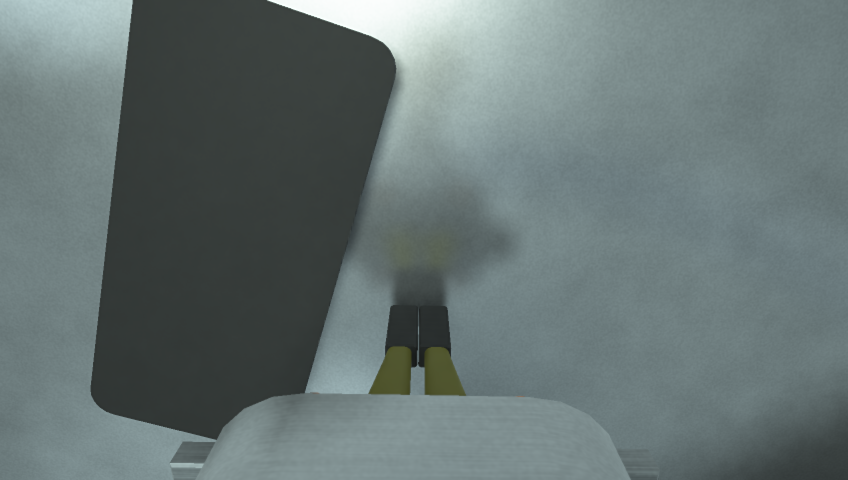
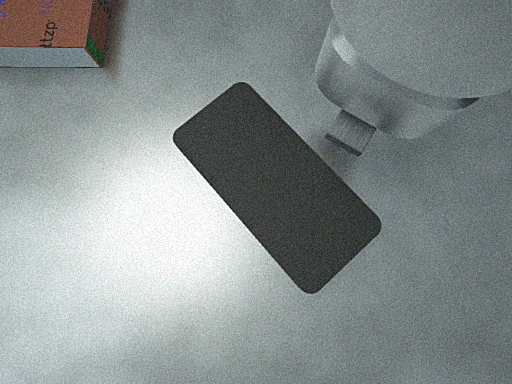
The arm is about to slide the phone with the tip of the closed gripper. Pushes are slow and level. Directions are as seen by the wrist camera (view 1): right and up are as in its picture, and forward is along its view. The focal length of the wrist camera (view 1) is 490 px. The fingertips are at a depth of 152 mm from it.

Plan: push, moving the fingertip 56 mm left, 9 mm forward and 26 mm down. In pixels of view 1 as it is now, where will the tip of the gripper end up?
(249, 390)

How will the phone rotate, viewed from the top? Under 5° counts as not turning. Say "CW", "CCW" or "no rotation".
CW

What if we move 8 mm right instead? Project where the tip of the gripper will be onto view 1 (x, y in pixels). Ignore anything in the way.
(445, 315)

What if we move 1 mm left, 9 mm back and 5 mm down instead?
(415, 338)

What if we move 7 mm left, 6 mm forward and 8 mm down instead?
(396, 337)
